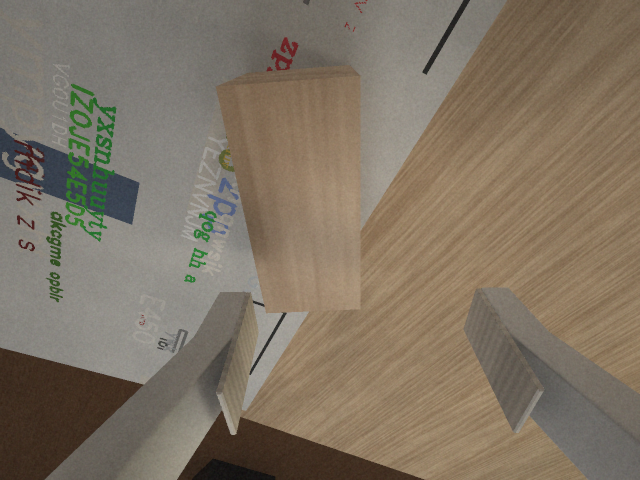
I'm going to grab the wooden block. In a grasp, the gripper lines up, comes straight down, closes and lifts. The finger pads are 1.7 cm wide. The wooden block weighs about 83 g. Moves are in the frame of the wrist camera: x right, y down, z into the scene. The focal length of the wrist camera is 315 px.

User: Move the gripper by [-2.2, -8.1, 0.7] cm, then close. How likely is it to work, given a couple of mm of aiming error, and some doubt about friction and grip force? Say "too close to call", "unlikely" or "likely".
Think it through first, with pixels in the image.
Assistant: Open fingertips: [195, 65] and [392, 58]
Their height above the table: 1.5 cm
Way in: clear.
The fingers overlap it by 2.7 cm from their tips.
Width at the pads: 3.8 cm
Once gripped, the pads press on it head-on.
Weight: about 83 g
Center of mass: [305, 194], 4.1 cm horizontally from the middle of where it's gripped
The pads can hold that.
Answer: likely

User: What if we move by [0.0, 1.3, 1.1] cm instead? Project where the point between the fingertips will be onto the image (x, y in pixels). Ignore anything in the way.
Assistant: [357, 342]

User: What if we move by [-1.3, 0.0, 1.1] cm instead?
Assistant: [319, 303]

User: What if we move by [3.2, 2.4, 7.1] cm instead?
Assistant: [404, 325]

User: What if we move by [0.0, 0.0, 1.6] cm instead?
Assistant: [355, 301]

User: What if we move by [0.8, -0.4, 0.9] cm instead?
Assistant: [380, 292]

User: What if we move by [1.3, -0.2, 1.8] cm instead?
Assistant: [389, 295]

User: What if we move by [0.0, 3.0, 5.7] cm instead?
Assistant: [346, 346]

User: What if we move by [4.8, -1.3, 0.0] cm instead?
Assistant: [517, 267]
